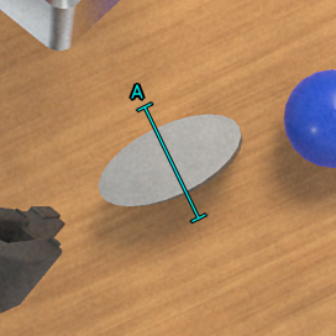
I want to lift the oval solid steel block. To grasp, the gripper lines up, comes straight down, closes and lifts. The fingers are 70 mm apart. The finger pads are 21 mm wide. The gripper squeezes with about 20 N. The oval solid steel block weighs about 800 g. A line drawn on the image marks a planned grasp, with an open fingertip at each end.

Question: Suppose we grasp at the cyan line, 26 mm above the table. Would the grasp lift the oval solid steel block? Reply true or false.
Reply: true
